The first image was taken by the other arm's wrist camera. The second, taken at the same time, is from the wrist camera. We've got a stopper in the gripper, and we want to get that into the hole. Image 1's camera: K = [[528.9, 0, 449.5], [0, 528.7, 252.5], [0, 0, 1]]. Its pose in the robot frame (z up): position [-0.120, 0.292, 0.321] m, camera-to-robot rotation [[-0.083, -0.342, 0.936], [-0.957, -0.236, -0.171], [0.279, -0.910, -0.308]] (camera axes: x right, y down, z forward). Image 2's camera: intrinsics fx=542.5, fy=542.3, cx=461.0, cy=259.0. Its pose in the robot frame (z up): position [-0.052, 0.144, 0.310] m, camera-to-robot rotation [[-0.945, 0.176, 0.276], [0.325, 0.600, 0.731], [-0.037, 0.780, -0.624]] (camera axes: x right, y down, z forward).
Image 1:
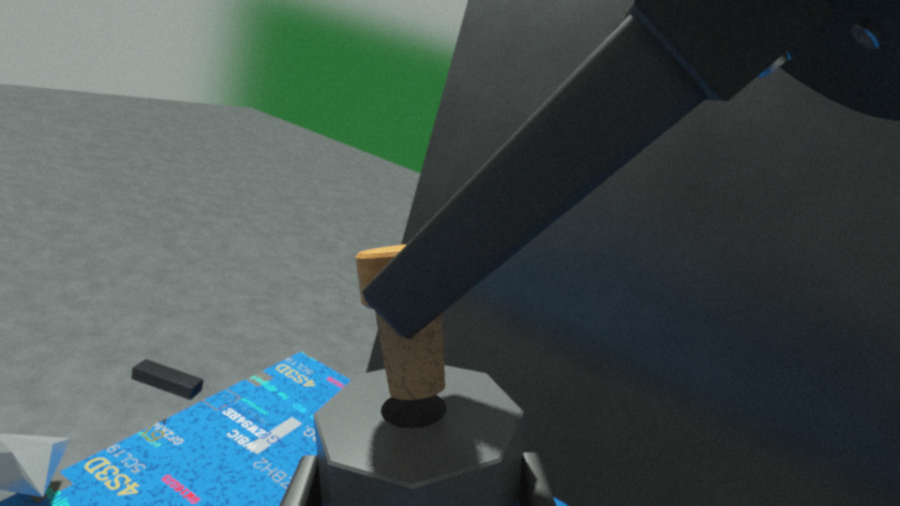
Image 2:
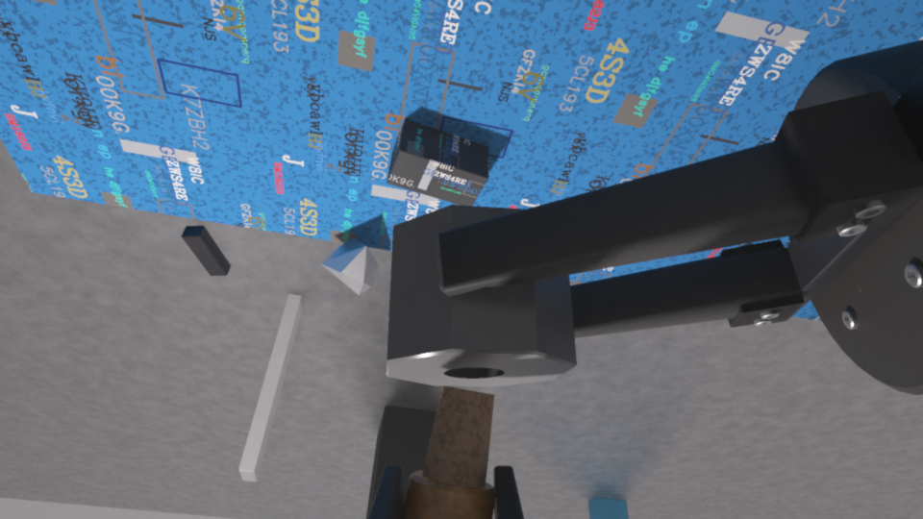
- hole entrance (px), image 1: (413, 408)
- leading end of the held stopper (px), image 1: (417, 389)
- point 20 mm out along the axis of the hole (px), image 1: (411, 334)
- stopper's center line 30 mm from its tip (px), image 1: (403, 269)
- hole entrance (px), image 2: (474, 373)
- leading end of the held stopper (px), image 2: (468, 390)
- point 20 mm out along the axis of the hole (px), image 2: (475, 453)
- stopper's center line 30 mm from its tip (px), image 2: (448, 512)
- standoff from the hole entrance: 4.5 mm
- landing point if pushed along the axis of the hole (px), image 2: (468, 372)
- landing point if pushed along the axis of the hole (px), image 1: (418, 405)
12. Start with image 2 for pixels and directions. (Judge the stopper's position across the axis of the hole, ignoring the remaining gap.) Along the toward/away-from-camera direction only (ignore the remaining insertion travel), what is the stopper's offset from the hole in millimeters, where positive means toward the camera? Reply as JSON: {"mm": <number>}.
{"mm": 0.6}
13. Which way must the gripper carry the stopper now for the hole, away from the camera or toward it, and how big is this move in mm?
Away from the camera, 0.6 mm.
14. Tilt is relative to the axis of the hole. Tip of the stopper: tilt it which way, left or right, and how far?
10° to the left
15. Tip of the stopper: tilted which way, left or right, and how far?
10° to the right
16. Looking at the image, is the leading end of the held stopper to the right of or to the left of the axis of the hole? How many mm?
left, 1.6 mm
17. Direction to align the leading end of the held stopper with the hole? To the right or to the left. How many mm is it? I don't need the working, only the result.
right, 1.6 mm
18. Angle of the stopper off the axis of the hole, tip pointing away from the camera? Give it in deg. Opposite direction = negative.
-8
